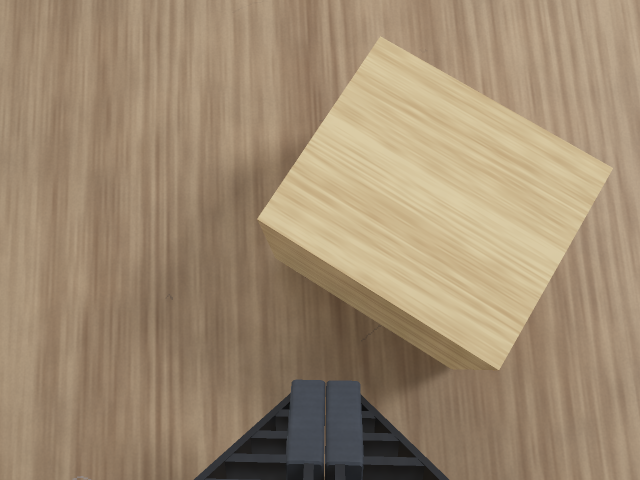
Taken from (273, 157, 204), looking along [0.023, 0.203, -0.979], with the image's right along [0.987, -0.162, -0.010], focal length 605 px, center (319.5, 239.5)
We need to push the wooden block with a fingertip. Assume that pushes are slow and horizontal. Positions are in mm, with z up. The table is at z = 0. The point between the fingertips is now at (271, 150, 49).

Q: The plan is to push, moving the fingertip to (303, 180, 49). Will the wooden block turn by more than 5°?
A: Yes
